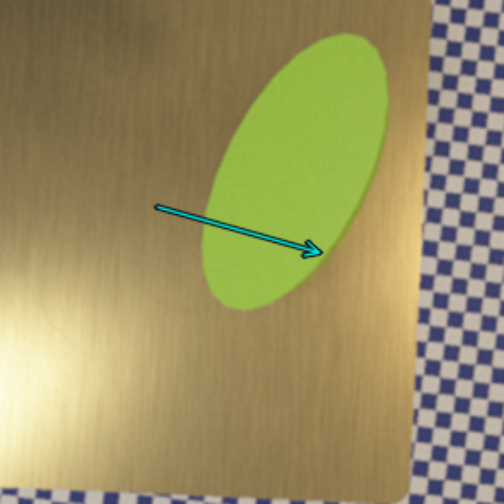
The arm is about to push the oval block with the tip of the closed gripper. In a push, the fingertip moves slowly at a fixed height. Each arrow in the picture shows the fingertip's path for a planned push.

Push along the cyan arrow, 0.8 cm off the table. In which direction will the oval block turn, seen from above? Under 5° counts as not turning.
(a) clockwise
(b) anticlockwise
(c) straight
b
